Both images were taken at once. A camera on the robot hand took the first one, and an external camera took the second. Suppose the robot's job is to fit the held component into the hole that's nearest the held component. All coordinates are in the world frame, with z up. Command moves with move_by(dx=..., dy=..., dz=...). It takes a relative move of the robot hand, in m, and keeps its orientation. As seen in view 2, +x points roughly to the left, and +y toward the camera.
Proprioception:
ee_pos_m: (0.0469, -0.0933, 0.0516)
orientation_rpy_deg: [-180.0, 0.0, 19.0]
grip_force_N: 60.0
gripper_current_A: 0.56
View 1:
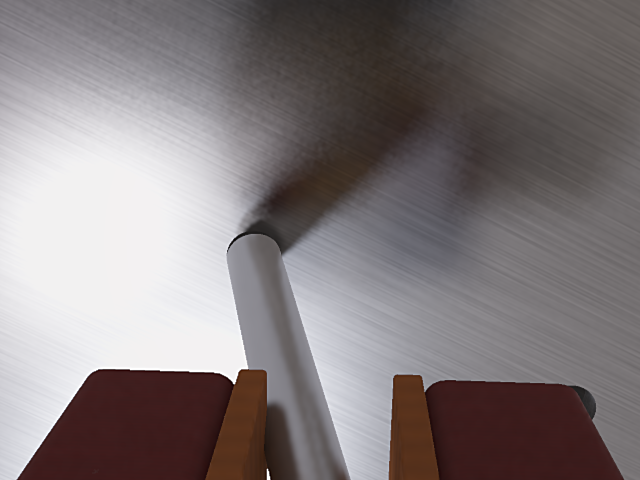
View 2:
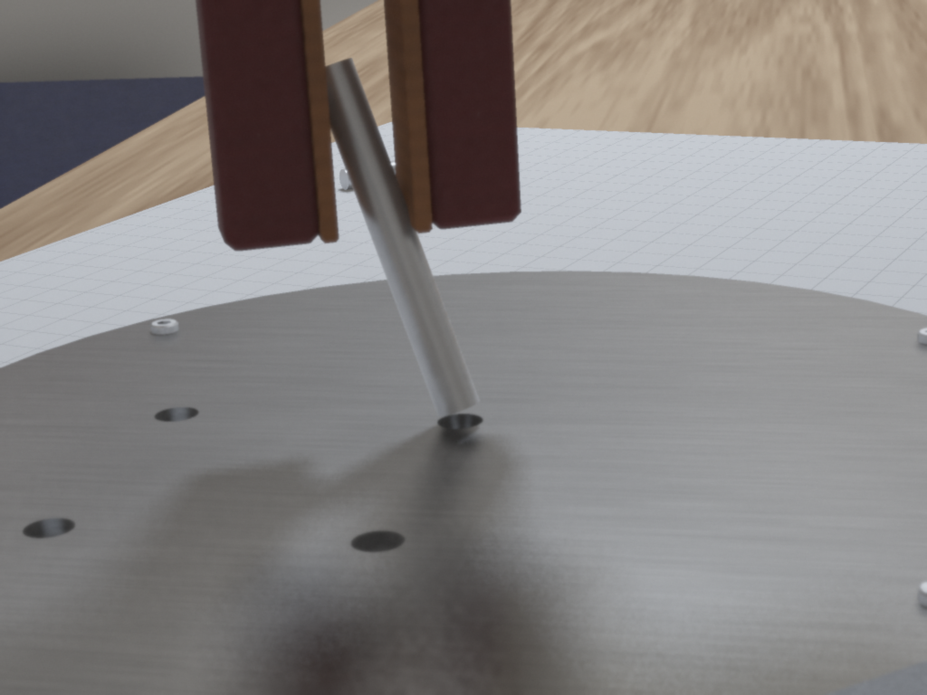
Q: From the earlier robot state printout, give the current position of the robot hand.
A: (0.0469, -0.0933, 0.0516)

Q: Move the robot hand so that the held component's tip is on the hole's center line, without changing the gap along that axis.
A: move_by(dx=0.0000, dy=-0.0008, dz=0.0000)

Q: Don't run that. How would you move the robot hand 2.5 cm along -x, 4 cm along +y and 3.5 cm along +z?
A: move_by(dx=-0.0250, dy=0.0400, dz=0.0350)
